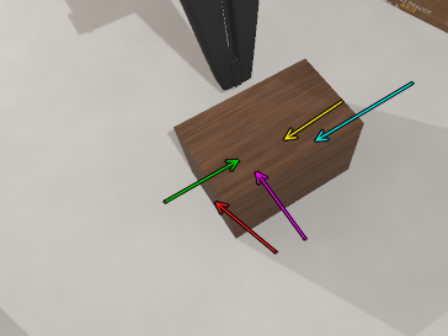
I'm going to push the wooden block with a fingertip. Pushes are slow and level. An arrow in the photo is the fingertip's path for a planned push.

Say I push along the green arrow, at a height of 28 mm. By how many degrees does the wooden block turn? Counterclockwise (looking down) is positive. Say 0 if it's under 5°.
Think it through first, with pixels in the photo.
The push goes from [165, 201] to [237, 160].
In the photo, it goes mostly right.
The center of mass is at [269, 150]. Projected to the push's height, it's at [269, 143].
The push's line passes through the center of mass.
Pushing right, through the center of mass, slides it with almost no turn.
Answer: 0
